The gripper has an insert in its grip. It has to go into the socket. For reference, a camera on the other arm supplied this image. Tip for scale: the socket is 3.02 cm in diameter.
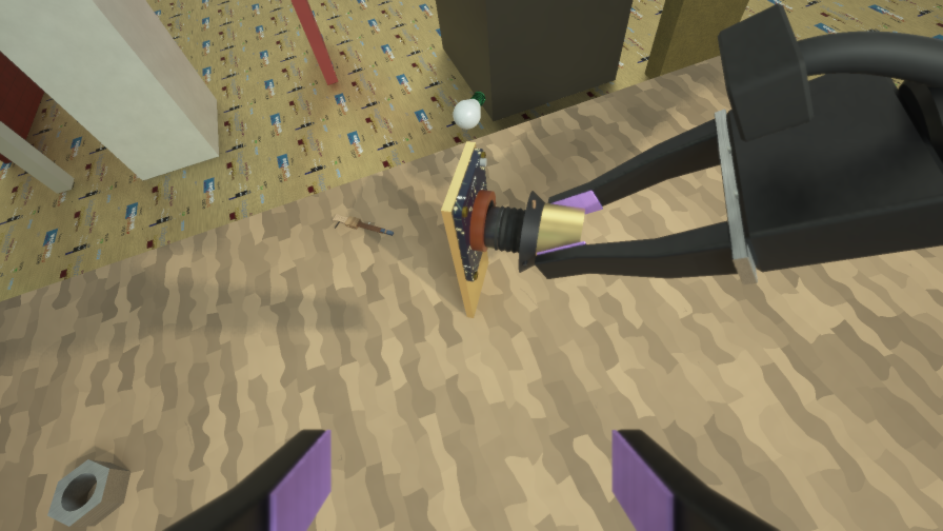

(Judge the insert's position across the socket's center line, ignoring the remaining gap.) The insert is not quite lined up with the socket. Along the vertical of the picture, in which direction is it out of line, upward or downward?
Downward
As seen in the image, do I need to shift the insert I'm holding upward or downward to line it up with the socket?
upward
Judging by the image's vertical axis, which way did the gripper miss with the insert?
Down
